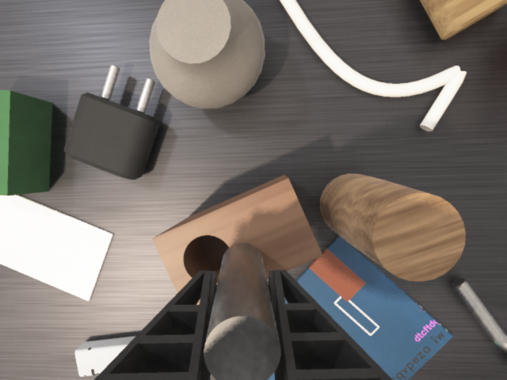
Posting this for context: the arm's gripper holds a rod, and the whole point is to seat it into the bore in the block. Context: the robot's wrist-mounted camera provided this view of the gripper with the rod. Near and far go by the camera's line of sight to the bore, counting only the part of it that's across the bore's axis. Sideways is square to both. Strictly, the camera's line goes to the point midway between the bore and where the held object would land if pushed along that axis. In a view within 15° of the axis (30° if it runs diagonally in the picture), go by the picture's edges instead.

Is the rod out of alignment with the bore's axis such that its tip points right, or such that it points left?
Left
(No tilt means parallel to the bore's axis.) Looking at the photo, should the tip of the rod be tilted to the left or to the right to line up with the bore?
To the right.
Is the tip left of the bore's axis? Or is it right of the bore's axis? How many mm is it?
Right, 12 mm
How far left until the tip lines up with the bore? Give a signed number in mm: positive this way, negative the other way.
12
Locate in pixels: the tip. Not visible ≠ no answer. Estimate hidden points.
(242, 262)
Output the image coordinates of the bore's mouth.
(207, 259)
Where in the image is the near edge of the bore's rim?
(219, 238)
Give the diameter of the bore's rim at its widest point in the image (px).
50 px
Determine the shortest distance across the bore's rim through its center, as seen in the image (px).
48 px
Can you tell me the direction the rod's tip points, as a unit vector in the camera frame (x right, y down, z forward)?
[-0.03, -0.09, 1.00]
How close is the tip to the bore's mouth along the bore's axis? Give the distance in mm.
2 mm
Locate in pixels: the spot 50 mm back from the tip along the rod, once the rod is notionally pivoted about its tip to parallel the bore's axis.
(218, 336)
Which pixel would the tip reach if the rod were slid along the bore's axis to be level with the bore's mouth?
(243, 261)
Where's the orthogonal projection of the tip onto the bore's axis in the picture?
(206, 261)
